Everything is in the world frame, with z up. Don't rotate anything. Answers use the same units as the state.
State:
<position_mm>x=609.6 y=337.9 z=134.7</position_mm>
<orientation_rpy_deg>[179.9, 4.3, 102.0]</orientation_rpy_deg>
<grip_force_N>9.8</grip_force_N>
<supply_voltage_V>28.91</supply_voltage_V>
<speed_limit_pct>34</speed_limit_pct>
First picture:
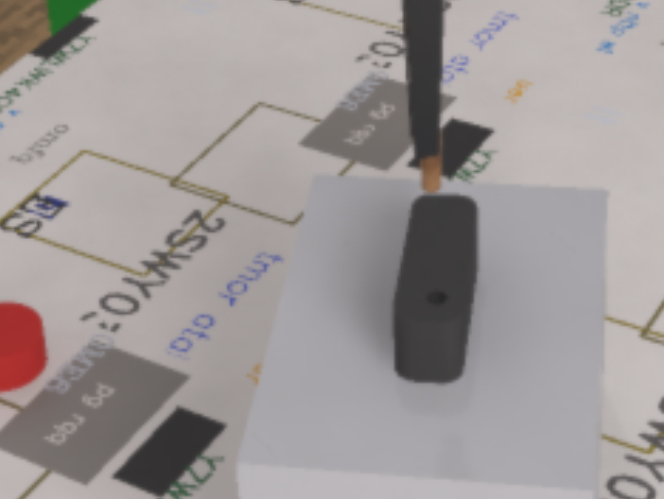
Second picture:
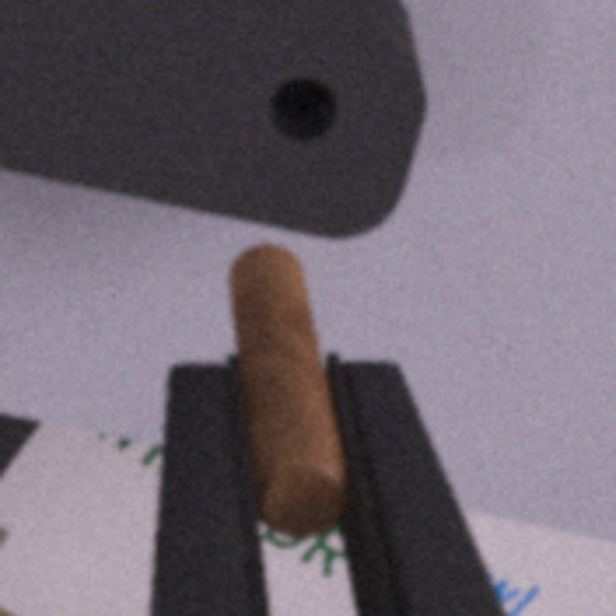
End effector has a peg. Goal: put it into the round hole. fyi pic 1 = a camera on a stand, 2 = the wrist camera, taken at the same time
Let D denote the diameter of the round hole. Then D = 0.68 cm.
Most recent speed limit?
34%

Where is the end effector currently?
x=609.6 y=337.9 z=134.7
